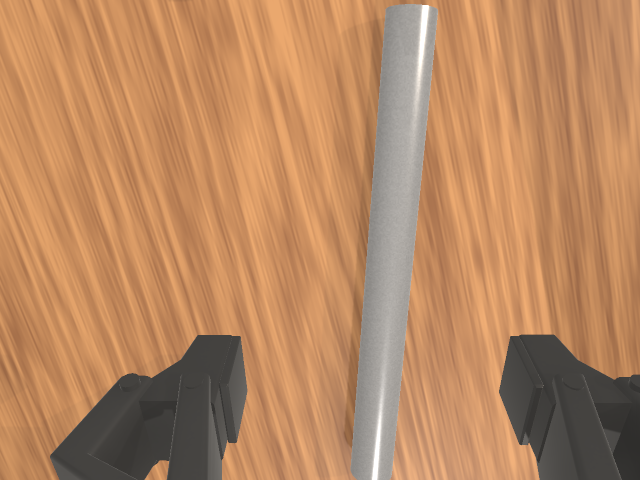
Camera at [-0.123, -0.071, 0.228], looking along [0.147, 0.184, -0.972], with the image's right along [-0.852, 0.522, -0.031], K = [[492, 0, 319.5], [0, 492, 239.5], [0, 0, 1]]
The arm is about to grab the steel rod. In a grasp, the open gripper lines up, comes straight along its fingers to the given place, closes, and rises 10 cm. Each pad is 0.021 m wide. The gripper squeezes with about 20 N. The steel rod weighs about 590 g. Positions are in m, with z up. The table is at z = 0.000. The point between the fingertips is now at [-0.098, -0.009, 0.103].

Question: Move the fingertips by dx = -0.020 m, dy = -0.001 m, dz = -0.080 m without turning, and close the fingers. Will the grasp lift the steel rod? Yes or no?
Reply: No

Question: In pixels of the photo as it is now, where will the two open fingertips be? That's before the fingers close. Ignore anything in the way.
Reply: [314, 251] and [482, 250]

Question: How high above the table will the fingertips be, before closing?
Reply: 0.023 m

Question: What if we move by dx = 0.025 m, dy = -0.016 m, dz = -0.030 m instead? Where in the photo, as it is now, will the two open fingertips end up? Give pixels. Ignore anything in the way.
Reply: [173, 318] and [384, 318]

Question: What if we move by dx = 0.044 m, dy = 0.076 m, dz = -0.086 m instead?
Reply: [286, 442] and [433, 443]
